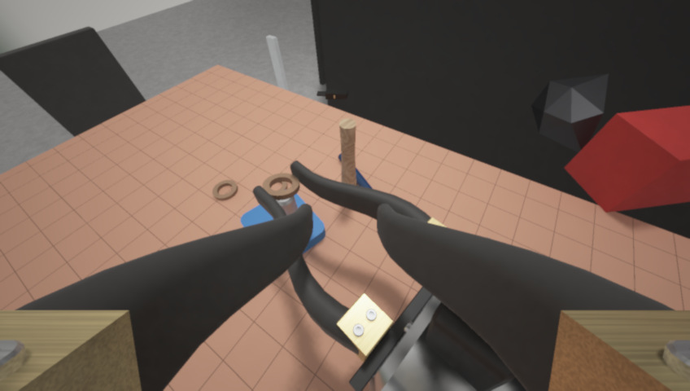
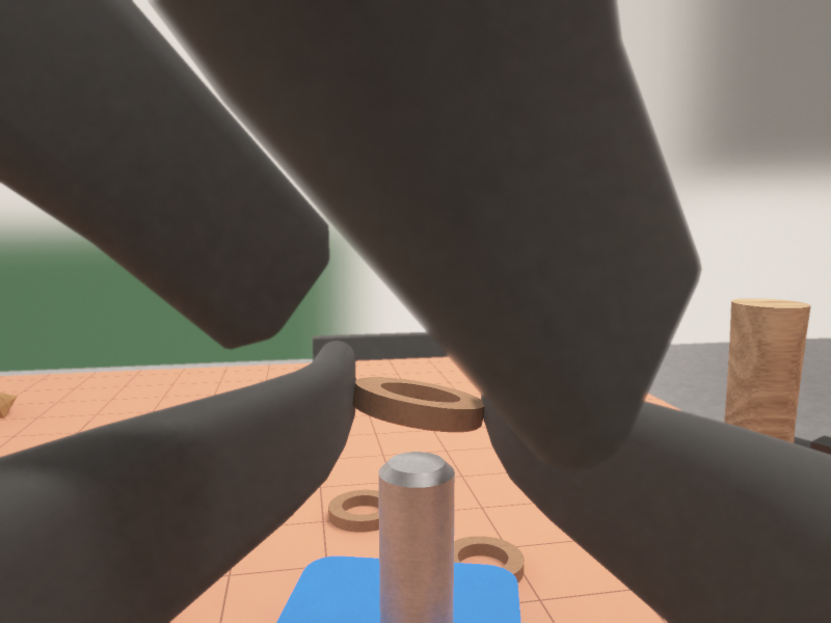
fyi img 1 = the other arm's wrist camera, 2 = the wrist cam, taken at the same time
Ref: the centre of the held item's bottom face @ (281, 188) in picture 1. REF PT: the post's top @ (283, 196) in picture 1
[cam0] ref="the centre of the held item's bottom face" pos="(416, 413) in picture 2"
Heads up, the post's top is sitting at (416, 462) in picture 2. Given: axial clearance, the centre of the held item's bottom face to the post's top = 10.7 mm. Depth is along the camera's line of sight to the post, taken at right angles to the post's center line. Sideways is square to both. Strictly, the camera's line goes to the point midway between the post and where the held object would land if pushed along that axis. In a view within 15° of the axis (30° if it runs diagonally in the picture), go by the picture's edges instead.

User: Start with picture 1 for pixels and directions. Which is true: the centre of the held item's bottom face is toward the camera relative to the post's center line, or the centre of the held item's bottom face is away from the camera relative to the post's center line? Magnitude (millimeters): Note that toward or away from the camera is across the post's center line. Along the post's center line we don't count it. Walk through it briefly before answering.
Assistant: Picture 1: bottom at (281, 188), post at (283, 196)
Picture 2: bottom at (416, 413), post at (416, 462)
Let g be the gap along the axis, d the offset away from picture 1's camera, and s the offset to the right in picture 1
s ≈ 0.8 mm
In picture 1 it looks 5.5 mm out along the axis: 0.64 g + 0.76 d = 5.5
In picture 2 it looks 9.2 mm out along the axis: 0.93 g + 0.35 d - 0.14 s = 9.2
Solving: g = 10.7 mm, d = -1.7 mm
Answer: Toward, 1.7 mm
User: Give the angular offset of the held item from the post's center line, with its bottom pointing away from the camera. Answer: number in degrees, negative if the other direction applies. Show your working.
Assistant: If it were straight, the held item would be seen about 42° from end-on
It's seen about 51° from end-on
Its upper end leans 51 - 42 = 9° away from the camera, so its bottom points toward the camera
Answer: -9
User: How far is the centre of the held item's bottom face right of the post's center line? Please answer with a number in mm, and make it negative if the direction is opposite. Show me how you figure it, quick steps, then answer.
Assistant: Bottom at (281, 188), post at (283, 196)
Gap along the axis ≈ 10.7 mm
Pushed straight on, it lands at (285, 197)
Its miss has a component of 1.1 px right
Scale that way ≈ 1.37 px/mm
Offset = 1.1 / 1.37 = 0.8 mm
Answer: 0.8
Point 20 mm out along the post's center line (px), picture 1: (276, 178)
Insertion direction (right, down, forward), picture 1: [0.03, 0.61, 0.79]
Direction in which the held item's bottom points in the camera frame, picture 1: [-0.02, 0.75, 0.66]
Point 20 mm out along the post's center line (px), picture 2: (416, 364)
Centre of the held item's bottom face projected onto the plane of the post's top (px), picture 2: (416, 466)
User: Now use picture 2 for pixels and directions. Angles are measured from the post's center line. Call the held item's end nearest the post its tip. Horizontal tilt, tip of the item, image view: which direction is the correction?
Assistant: Right
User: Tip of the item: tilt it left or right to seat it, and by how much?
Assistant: Right by 10°
